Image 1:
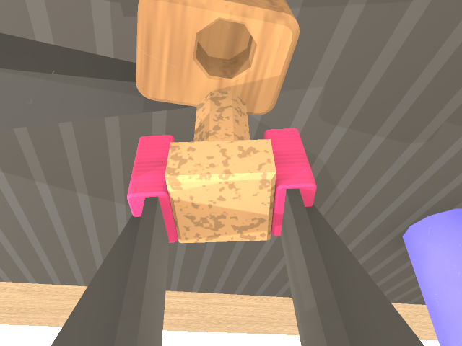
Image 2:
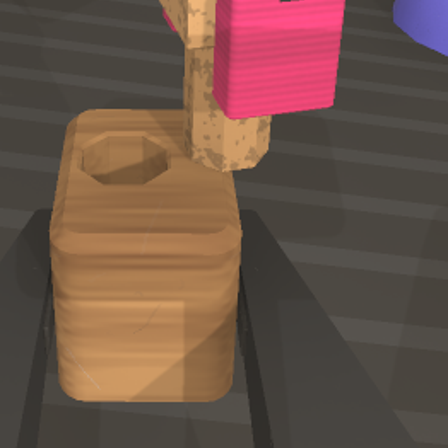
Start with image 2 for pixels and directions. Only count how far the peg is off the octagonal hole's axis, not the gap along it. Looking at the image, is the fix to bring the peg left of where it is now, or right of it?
The fix is to bring it left.

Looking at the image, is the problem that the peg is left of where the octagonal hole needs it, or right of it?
It's right of it.

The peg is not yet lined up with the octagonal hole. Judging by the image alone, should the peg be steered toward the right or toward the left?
Toward the left

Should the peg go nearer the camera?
Yes

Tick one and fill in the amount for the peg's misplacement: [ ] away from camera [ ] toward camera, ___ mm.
Away from camera, 3 mm
